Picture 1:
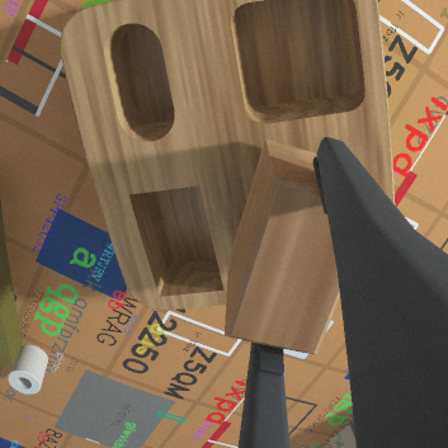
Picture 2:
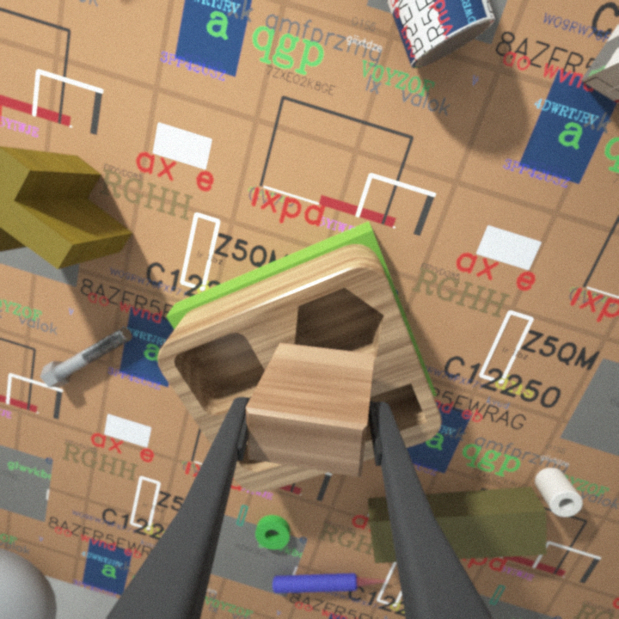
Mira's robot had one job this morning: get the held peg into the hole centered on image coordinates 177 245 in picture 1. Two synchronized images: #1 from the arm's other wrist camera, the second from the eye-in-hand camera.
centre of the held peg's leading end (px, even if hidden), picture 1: [281, 209]
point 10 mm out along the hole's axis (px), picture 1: [173, 262]
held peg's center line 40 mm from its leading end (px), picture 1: [295, 265]
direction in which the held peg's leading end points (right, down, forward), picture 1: [-0.05, -0.13, 0.99]
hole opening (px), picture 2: [377, 417]
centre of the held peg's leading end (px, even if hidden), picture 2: [325, 369]
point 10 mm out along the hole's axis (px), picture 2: [379, 431]
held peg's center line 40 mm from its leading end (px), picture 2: [306, 434]
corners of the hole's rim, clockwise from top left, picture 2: [327, 412], [411, 383], [427, 422], [346, 448]
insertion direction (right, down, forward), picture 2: [0.02, -0.40, 0.91]
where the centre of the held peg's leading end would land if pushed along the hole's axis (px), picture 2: [325, 363]
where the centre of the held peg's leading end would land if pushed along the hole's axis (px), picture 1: [280, 202]
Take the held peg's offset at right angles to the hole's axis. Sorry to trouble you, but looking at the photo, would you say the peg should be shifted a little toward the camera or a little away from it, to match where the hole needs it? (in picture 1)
away
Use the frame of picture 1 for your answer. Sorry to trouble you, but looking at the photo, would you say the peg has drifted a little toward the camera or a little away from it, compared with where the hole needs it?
toward
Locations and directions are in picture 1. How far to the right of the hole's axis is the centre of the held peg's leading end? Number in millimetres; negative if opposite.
31
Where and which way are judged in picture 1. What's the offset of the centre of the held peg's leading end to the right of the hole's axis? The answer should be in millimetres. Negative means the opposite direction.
31
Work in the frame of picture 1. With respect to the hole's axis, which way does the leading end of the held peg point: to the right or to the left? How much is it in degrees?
left, 1°
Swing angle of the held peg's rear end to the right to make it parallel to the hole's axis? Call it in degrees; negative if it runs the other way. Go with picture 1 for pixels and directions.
-1
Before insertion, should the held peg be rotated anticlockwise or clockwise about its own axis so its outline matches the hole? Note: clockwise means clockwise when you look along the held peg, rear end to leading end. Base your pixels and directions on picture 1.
anticlockwise
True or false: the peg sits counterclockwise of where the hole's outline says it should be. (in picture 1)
False.
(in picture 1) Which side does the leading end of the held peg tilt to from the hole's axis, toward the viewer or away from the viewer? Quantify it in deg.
away, 9°
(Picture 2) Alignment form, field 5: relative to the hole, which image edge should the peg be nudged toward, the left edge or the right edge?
Right edge
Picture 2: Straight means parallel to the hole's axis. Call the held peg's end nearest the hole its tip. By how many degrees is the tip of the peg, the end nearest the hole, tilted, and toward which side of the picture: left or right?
9° to the right
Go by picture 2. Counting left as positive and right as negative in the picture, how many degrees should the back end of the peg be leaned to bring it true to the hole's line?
-9°
